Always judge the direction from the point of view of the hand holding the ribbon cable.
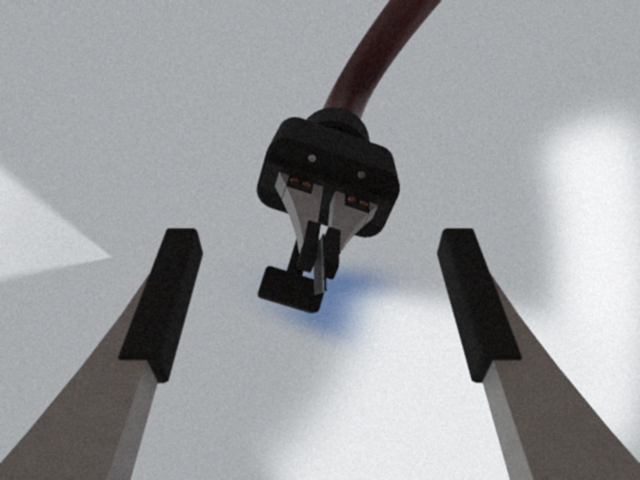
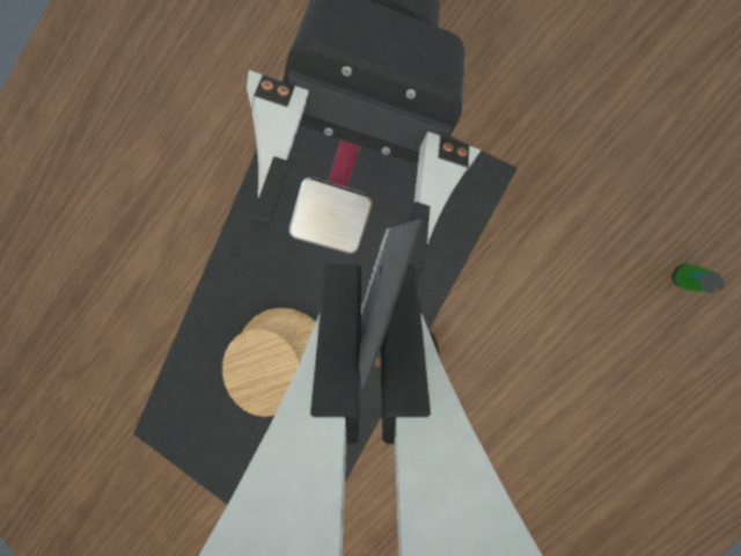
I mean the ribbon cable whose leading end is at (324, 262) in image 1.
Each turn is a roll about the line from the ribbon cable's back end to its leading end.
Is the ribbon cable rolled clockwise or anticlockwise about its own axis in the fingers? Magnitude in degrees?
19 degrees clockwise
